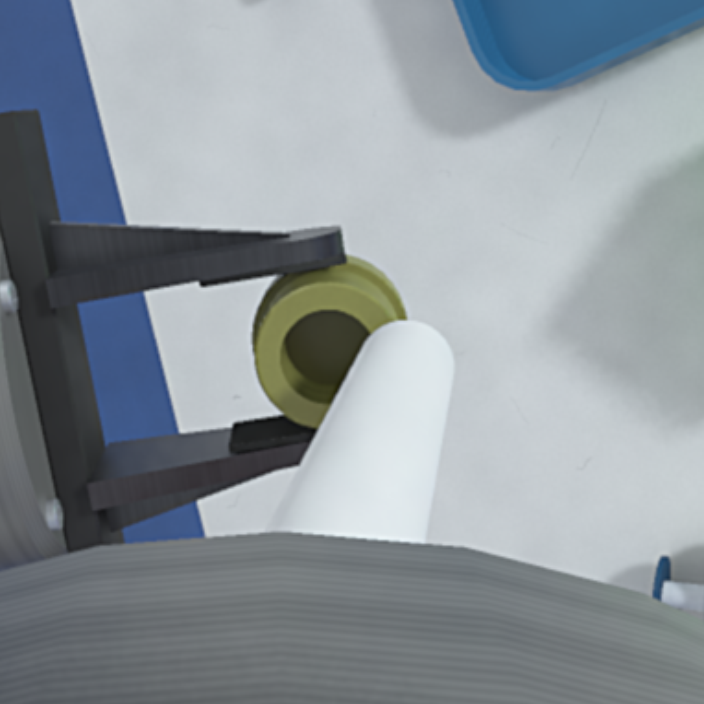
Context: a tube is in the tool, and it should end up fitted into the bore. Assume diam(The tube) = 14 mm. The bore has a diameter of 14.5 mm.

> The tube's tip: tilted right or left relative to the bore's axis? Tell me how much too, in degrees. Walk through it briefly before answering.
Tip at (405, 367)
50 mm back along its center line: (376, 452)
If it were straight, that would be at (419, 454)
The difference has a component of 42.7 px left
At about 8.96 px/mm, that's 42.7 / 8.96 = 4.8 mm
Its back end leans asin(4.8 / 50) = 6° that way, so its tip points right
So: 6° right

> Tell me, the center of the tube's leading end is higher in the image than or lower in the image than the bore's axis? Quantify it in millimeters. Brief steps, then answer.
Tip at (405, 367), bore at (328, 357)
Gap along the axis ≈ 5.5 mm
Pushed straight in, it lands at (404, 360)
Its miss has a component of 2.2 px down in the image
Scale that way ≈ 6.59 px/mm
Offset = 2.2 / 6.59 = 0.3 mm
So: 0.3 mm lower

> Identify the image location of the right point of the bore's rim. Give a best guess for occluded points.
(376, 358)

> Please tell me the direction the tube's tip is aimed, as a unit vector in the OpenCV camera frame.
[0.18, -0.26, 0.95]

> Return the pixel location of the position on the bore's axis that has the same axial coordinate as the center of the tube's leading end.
(327, 364)

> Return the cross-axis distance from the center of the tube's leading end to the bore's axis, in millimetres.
11.4
